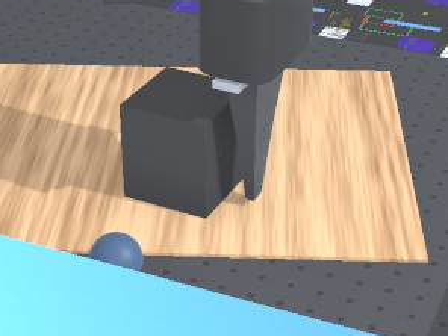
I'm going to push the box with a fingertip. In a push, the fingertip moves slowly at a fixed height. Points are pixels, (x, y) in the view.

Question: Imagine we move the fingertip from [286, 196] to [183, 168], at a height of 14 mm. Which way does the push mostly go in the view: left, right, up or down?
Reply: left

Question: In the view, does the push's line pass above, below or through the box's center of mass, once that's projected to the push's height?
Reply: Through it

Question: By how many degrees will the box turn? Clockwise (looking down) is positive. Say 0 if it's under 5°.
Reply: 0
